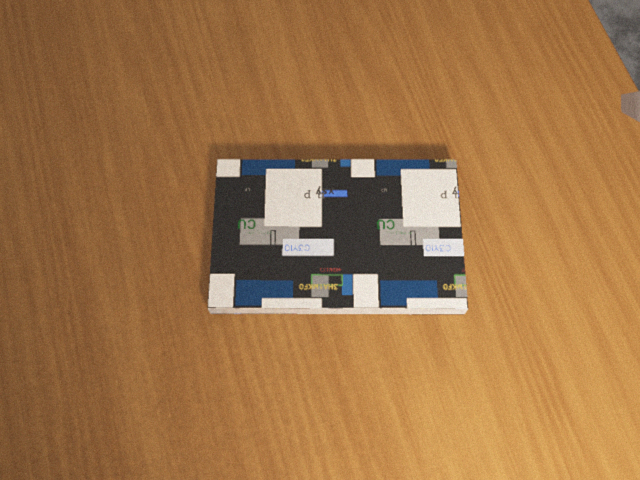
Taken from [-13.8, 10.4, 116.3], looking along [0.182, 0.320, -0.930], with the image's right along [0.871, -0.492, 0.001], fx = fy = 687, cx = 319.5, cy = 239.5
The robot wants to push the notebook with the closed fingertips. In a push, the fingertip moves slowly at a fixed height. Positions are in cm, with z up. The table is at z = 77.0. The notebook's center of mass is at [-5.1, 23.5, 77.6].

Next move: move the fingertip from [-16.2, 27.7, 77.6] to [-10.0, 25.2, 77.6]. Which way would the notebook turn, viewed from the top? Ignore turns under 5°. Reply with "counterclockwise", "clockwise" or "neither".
neither
